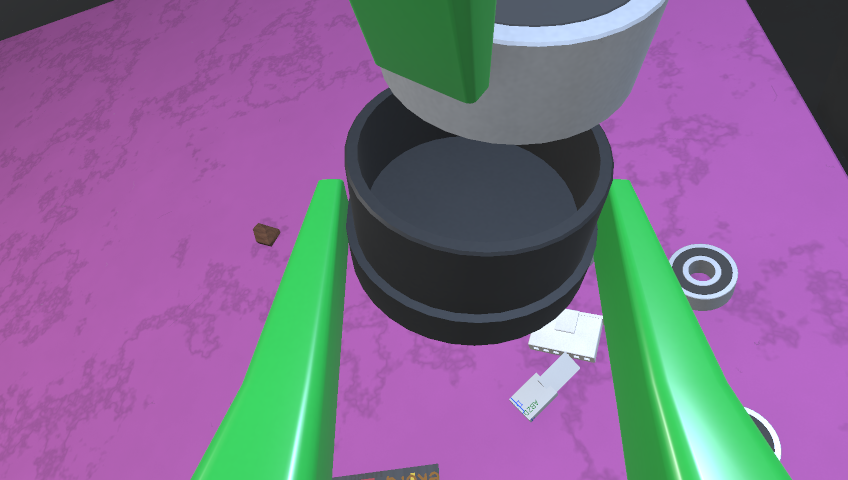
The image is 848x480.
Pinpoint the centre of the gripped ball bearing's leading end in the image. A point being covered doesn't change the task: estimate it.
(506, 48)

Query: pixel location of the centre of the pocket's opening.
(477, 145)

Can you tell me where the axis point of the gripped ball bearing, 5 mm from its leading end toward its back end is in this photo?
(510, 17)

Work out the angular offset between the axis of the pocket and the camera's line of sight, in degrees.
47°

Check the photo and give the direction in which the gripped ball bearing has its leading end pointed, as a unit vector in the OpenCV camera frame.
[0.01, 0.53, 0.85]

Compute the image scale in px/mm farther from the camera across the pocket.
4.4

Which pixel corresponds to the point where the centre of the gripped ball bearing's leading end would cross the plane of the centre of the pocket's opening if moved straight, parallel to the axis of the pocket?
(496, 119)

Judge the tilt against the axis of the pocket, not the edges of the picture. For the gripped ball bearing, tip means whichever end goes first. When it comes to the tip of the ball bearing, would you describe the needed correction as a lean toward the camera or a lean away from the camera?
Toward

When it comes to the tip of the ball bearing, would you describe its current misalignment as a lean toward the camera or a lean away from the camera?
Away

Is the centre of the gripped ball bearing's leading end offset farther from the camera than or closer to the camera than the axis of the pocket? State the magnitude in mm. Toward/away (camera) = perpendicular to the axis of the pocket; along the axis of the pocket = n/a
farther, 6.5 mm

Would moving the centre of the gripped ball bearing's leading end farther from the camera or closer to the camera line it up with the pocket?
closer

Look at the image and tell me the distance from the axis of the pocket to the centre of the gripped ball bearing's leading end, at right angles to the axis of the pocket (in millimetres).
7.0 mm
